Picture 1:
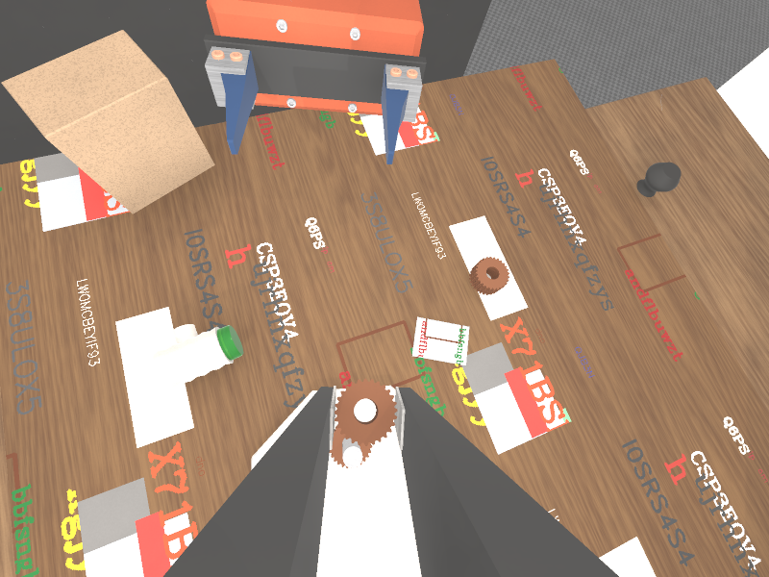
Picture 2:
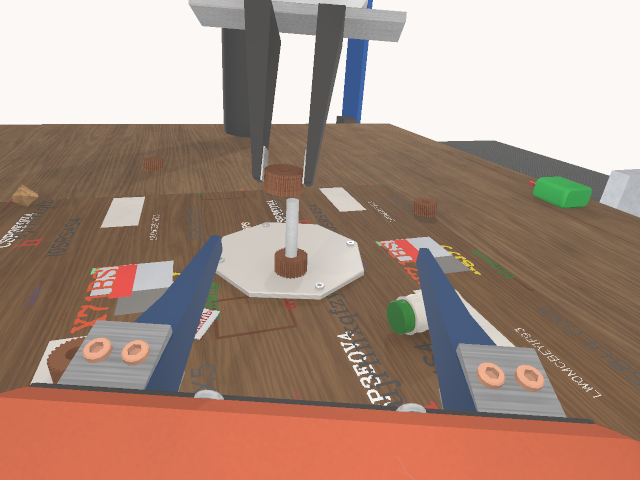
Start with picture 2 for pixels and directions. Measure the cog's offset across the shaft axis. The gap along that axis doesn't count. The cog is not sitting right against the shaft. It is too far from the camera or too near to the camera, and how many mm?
Too near to the camera, by 18 mm.

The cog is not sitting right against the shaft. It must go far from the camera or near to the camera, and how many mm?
Far from the camera, by 18 mm.

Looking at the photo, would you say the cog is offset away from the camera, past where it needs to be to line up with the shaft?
No

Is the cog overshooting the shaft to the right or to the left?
left

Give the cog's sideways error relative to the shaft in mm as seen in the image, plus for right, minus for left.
-6 mm

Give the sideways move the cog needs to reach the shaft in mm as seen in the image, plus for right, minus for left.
+6 mm
